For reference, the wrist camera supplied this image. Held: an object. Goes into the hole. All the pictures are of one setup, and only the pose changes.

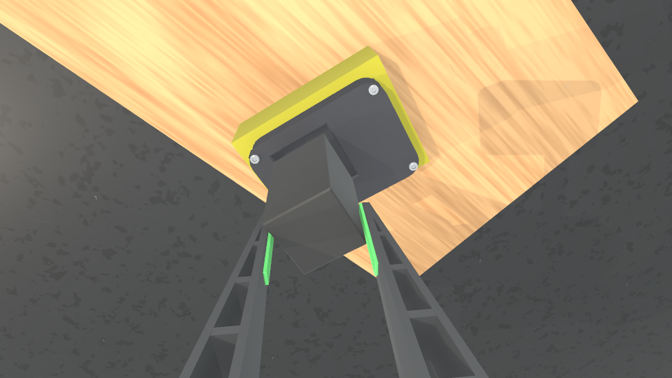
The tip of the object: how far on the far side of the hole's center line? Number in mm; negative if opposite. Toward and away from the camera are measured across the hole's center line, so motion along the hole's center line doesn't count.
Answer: -2.0
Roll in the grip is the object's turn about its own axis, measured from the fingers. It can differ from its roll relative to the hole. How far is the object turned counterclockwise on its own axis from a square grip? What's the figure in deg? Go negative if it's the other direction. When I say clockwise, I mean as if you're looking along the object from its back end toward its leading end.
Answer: 27
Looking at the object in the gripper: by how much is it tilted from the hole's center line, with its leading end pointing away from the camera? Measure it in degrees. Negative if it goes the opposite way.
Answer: 0
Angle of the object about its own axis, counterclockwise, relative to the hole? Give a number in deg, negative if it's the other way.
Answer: 0
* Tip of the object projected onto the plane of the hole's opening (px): (313, 163)
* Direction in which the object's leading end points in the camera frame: [-0.06, -0.48, 0.88]
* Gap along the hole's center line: 9.6 mm

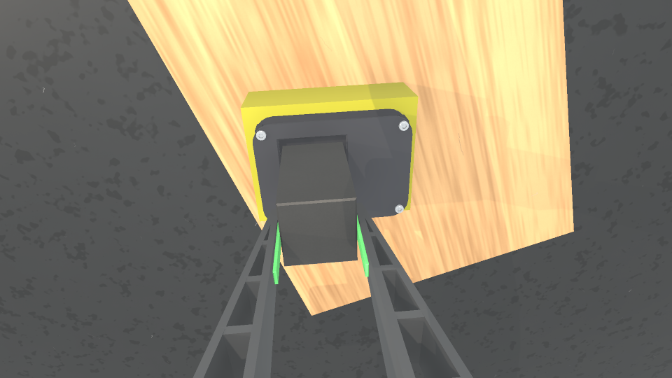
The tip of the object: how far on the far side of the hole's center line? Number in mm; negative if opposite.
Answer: 0.0
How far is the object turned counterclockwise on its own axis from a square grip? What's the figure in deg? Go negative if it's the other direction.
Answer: 0
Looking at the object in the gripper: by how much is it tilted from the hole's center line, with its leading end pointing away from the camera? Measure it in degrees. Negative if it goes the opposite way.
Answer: 0
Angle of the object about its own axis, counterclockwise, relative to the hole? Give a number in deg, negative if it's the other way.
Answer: 0
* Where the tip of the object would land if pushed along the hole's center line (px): (314, 168)
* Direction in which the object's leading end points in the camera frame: [-0.07, -0.48, 0.88]
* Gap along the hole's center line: 1.7 mm

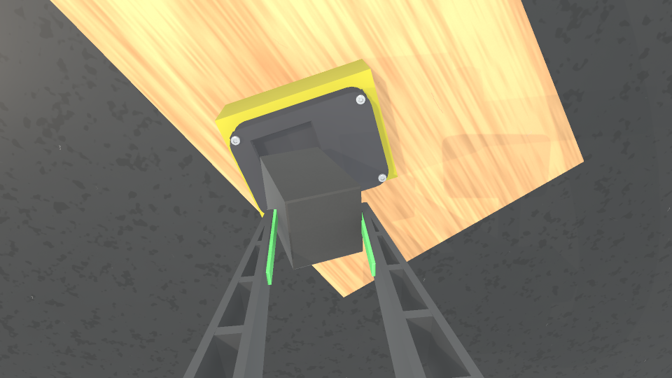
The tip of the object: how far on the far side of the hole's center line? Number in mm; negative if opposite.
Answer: 2.0
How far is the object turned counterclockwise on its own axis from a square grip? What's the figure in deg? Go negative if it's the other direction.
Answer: 1
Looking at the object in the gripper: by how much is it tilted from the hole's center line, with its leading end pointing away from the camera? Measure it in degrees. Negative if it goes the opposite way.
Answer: 7
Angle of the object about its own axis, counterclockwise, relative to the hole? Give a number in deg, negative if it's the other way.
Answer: -15
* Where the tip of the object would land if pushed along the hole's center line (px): (293, 162)
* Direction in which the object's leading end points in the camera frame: [-0.33, -0.36, 0.87]
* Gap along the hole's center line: 22.9 mm

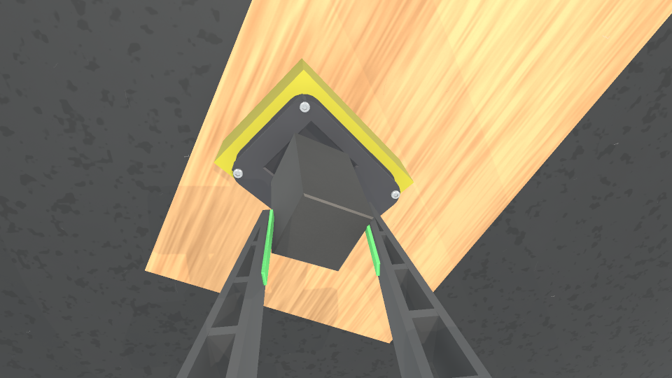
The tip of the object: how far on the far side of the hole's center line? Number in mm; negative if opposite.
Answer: -1.4
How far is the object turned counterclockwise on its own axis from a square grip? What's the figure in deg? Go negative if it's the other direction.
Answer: -29
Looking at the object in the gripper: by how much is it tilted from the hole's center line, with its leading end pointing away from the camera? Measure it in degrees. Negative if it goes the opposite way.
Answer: -3
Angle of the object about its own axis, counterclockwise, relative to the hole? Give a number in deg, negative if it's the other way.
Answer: 20
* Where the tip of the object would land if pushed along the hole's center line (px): (308, 164)
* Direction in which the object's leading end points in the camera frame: [-0.14, -0.52, 0.84]
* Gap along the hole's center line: 3.1 mm

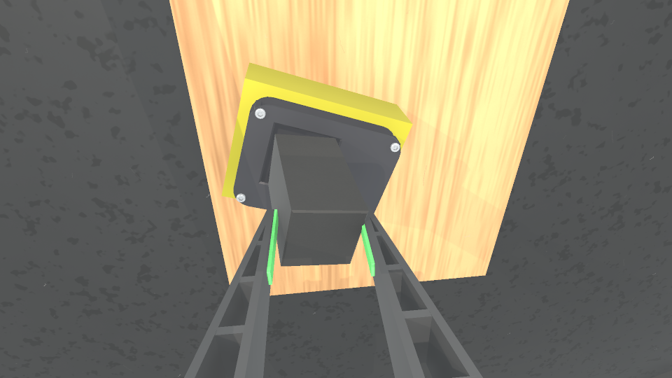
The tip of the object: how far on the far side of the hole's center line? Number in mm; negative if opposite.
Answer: -2.6
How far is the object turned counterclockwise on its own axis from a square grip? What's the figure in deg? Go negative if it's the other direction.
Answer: -14
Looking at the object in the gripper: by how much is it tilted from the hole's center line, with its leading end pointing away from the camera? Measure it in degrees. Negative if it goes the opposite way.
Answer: -7
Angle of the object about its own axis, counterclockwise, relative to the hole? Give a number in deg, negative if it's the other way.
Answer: 7
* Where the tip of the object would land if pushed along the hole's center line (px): (300, 157)
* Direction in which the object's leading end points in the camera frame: [-0.22, -0.60, 0.77]
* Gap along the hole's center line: 4.2 mm

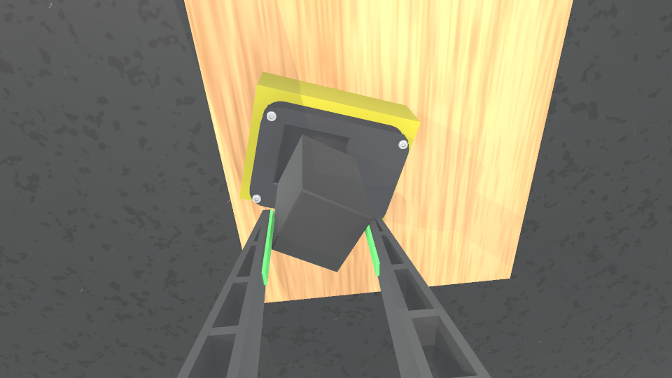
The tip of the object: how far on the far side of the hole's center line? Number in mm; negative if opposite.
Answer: 0.5
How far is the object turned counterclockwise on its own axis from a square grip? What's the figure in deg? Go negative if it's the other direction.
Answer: -30
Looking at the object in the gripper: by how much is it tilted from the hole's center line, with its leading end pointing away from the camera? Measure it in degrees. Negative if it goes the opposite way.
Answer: 0
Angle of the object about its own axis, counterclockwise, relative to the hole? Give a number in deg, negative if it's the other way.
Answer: -13
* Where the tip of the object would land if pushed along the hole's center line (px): (315, 162)
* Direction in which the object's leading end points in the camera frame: [-0.07, -0.48, 0.88]
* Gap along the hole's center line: 10.8 mm

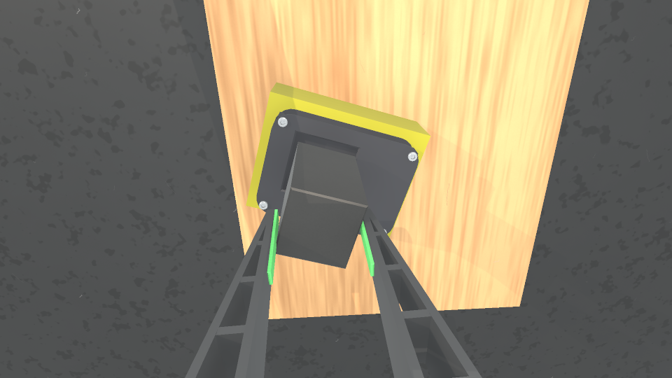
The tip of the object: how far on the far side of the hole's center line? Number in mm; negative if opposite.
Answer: 0.0
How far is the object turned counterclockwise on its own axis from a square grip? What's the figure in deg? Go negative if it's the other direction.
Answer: -19
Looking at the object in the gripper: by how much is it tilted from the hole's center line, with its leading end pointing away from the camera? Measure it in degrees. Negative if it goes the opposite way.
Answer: 0
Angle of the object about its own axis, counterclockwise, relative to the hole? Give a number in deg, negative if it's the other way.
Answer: 0
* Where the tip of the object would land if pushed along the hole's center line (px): (319, 169)
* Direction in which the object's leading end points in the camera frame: [-0.03, -0.41, 0.91]
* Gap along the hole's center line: 7.9 mm

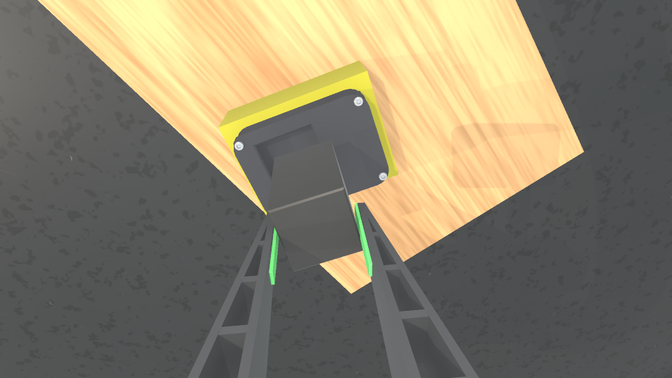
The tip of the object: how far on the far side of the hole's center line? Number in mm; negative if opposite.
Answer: -4.6
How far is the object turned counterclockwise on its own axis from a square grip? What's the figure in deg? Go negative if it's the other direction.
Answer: 14
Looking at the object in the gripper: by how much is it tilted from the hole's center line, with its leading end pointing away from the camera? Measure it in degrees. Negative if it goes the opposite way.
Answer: 3
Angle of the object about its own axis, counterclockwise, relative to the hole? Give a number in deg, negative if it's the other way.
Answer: -3
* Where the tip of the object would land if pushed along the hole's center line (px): (310, 155)
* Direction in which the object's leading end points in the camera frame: [-0.09, -0.43, 0.90]
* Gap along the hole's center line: 26.8 mm
